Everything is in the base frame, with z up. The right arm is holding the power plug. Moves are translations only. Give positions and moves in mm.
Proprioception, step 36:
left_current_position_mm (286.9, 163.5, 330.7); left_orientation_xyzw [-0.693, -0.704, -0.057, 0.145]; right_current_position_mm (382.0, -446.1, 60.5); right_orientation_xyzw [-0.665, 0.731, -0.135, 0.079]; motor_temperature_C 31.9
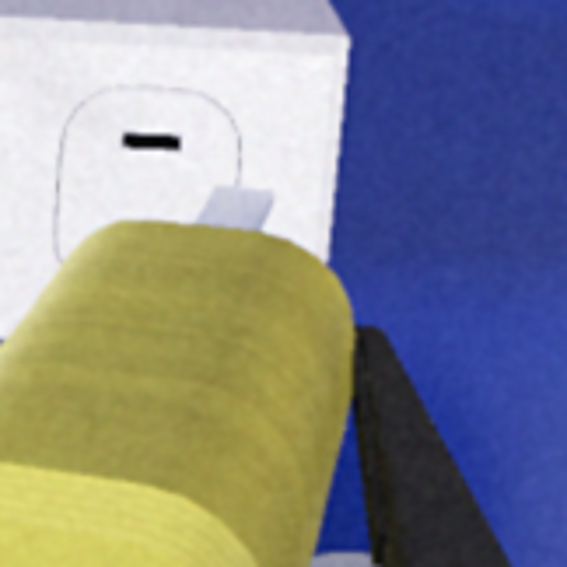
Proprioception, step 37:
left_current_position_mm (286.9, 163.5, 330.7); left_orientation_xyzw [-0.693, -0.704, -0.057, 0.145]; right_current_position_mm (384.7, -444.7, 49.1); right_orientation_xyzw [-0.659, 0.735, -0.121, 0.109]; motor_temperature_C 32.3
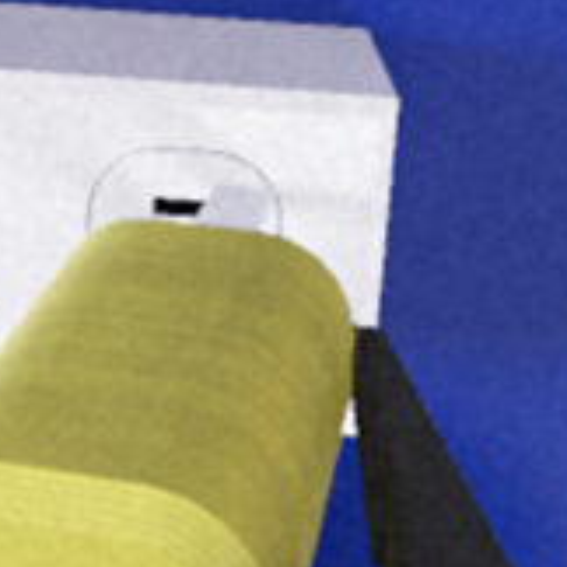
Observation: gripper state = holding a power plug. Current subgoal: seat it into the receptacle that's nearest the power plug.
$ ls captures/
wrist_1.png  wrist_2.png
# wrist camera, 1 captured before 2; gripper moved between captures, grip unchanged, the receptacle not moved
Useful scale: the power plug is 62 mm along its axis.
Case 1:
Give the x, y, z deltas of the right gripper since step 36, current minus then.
(2.7, 1.4, -11.4)
